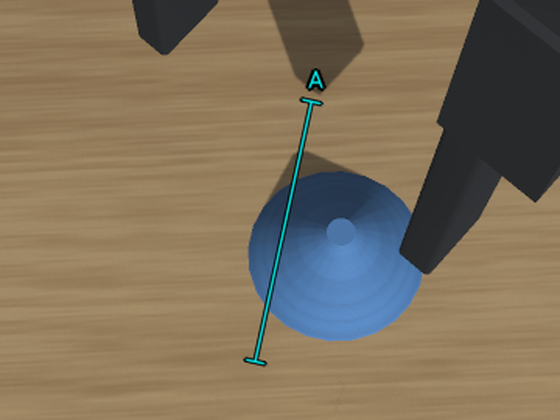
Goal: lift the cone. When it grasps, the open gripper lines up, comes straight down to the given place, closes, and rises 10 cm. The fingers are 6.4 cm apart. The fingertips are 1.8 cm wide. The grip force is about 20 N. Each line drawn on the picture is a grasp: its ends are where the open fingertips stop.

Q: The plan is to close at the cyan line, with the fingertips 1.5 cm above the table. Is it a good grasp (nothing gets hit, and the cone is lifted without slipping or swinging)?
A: No.
